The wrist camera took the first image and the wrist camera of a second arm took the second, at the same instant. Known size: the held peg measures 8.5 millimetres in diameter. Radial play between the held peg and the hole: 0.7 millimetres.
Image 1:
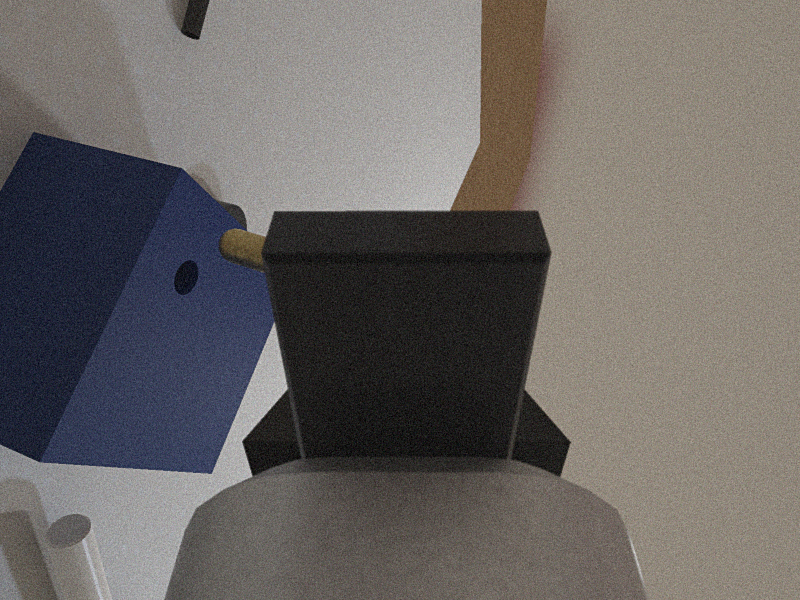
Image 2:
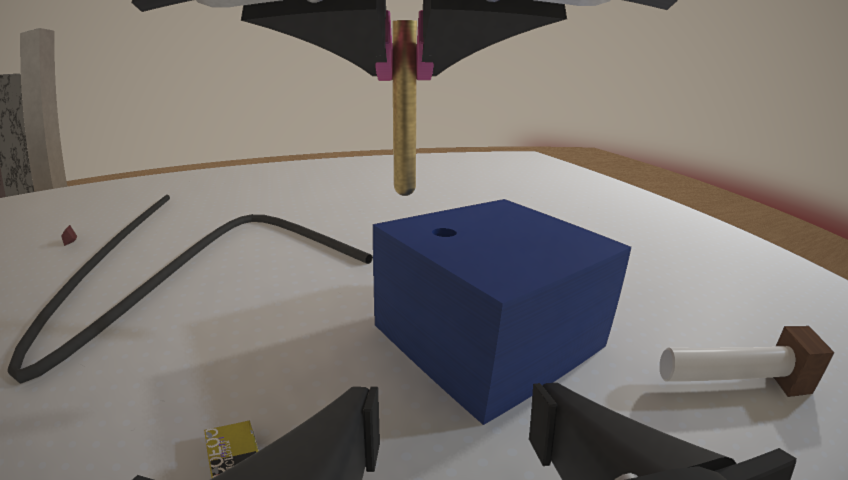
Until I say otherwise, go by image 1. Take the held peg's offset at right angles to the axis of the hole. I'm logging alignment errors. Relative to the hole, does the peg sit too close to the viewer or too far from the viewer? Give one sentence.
It sits too close to the viewer.
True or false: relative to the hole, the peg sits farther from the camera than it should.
False
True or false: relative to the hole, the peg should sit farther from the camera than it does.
True
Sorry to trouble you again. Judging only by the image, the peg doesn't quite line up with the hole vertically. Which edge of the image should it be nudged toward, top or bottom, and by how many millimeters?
Bottom, 11.6 mm
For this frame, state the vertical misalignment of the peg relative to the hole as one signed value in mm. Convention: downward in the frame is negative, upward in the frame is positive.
+11.6 mm
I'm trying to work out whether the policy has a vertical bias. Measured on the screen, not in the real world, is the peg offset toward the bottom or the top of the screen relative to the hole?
Top
